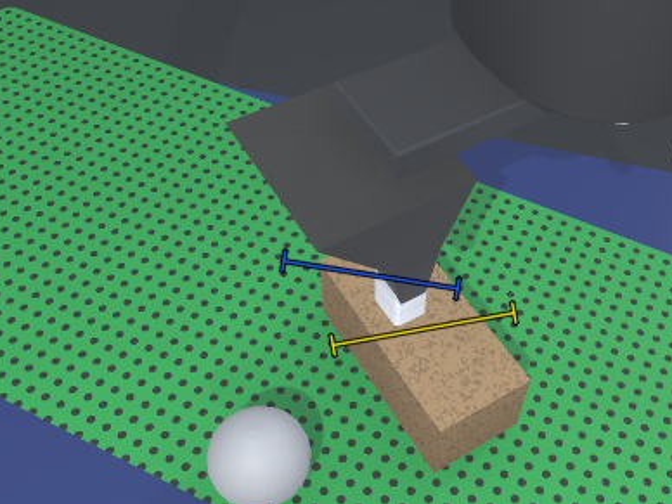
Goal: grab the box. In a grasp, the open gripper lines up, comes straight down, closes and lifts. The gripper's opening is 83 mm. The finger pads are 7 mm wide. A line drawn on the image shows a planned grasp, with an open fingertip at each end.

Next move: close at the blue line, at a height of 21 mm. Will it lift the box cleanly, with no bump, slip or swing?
No
